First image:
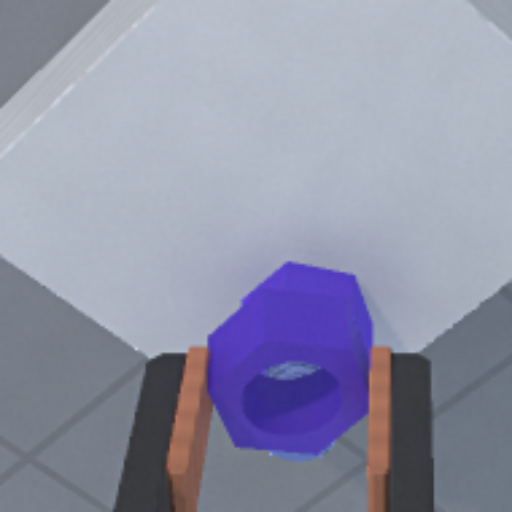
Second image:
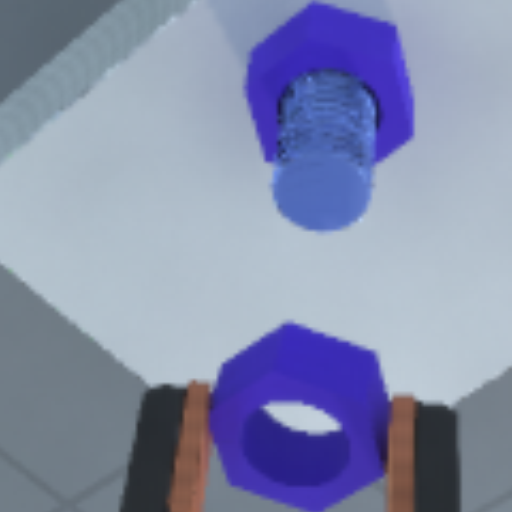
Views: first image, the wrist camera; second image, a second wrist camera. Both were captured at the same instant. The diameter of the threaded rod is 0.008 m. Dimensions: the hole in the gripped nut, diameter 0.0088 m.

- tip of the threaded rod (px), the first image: (297, 435)
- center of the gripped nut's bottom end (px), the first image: (288, 343)
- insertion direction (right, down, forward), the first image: [0.00, -0.48, 0.88]
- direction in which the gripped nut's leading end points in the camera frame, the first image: [-0.11, -0.51, 0.85]
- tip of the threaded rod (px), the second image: (321, 194)
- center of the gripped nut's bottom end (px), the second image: (309, 391)
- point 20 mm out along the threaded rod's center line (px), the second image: (306, 363)
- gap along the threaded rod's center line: 0.0050 m
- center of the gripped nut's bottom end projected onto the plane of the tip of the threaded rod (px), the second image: (312, 352)
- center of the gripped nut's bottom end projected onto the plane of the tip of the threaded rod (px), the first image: (292, 306)
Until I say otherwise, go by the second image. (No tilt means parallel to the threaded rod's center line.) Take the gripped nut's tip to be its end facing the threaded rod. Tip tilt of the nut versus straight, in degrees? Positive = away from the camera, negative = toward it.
+2.4°
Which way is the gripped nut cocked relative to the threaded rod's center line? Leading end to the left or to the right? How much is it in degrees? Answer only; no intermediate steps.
6.6° right
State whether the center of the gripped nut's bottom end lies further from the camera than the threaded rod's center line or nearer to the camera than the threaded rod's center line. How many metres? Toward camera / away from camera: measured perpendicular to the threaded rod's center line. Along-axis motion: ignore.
0.0162 m further
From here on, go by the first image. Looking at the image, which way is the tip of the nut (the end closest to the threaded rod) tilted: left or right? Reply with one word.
left
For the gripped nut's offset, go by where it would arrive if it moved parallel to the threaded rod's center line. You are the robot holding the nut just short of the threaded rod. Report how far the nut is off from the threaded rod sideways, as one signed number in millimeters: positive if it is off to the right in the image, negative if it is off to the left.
-1.7 mm
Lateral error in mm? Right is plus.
-1.7 mm
